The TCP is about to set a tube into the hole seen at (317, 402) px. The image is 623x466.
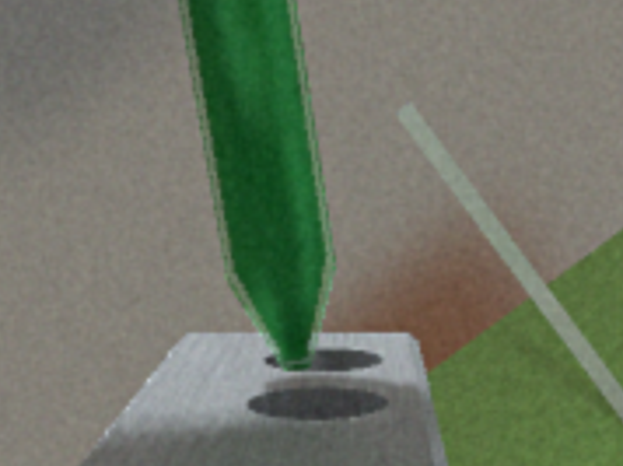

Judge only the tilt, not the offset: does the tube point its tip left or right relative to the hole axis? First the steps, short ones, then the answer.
Tip at (297, 368)
20 mm back along its center line: (255, 111)
If it were straight, that would be at (293, 108)
The difference has a component of 38.1 px left
At about 13.39 px/mm, that's 38.1 / 13.39 = 2.8 mm
Its back end leans asin(2.8 / 20) = 8° that way, so its tip points right
Answer: Right
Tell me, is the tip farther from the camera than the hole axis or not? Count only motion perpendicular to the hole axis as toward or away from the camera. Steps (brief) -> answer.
Tip at (297, 368), hole at (317, 402)
Gap along the axis ≈ 1.2 mm
Pushed straight in, it lands at (297, 382)
Its miss has a component of 20.3 px farther from the camera
Scale that way ≈ 2.92 px/mm
Offset = 20.3 / 2.92 = 7.0 mm
Answer: Yes
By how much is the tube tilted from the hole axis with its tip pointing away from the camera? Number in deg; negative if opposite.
2
